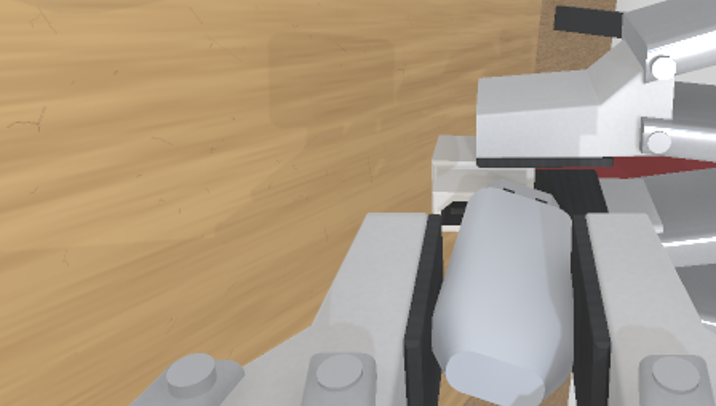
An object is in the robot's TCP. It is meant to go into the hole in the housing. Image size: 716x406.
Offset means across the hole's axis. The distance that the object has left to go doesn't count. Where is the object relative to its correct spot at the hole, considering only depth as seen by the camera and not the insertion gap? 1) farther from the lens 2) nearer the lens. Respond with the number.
2

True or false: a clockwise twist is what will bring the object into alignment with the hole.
False

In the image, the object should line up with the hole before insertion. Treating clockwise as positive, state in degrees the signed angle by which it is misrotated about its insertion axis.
+16°

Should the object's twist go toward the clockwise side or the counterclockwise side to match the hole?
counterclockwise

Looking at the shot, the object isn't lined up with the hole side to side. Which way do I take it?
Left

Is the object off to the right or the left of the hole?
It's off to the right.

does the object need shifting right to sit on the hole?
no

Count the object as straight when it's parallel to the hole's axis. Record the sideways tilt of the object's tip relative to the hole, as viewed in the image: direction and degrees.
Right, 4°

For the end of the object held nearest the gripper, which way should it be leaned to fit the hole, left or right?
right

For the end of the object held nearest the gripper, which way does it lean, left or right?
left

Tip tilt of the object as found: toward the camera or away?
As found, the tip is tilted 2° away from the camera.
